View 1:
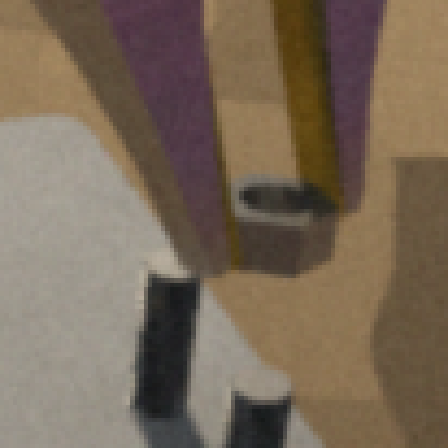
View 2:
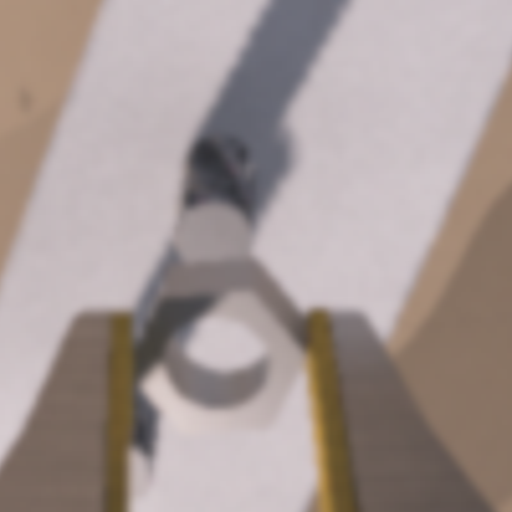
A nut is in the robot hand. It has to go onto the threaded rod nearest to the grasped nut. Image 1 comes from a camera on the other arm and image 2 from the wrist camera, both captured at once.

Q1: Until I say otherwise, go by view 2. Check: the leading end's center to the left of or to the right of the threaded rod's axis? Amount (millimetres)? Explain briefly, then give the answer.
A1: Leading end at (223, 326), threaded rod at (214, 238)
Gap along the axis ≈ 14.0 mm
Pushed straight on, it lands at (225, 247)
Its miss has a component of 11.8 px right
Scale that way ≈ 13.78 px/mm
Offset = 11.8 / 13.78 = 0.9 mm
=> 0.9 mm right

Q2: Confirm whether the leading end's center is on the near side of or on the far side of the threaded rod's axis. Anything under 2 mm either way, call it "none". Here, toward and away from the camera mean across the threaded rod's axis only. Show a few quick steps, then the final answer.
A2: View 2: leading end at (223, 326), threaded rod at (214, 238)
View 1: leading end at (268, 252), threaded rod at (261, 383)
Let g be the gap along the axis, d the offset away from view 2's camera, and s the offset to the right in view 2
s ≈ 0.9 mm
In view 2 it looks 5.6 mm out along the axis: 0.35 g + 0.94 d - 0.01 s = 5.6
In view 1 it looks 11.5 mm out along the axis: 0.83 g + 0.38 d - 0.41 s = 11.5
Solving: g = 13.9 mm, d = 0.8 mm
=> none

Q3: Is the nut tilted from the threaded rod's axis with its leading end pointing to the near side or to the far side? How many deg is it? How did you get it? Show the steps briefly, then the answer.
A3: If it were straight, the nut would be seen about 24° from end-on
It's seen about 28° from end-on
Its back end leans 28 - 24 = 4° to the far side, so its leading end points to the near side
=> 4 degrees to the near side

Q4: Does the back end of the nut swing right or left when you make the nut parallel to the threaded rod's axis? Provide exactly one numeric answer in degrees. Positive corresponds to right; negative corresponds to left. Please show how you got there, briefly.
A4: Leading end at (223, 326)
10 mm back along its center line: (208, 405)
If it were straight, that would be at (221, 397)
The difference has a component of 12.9 px left
At about 17.39 px/mm, that's 12.9 / 17.39 = 0.7 mm
Its back end leans asin(0.7 / 10) = 4° that way, so its leading end points right
=> 4
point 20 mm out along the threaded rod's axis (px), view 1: (289, 193)
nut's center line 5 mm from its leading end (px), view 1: (275, 200)
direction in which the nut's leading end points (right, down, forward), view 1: [-0.03, 0.85, 0.52]
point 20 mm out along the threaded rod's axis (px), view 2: (208, 356)
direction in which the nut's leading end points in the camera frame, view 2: [0.13, -0.29, 0.95]
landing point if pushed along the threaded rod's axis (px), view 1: (249, 382)
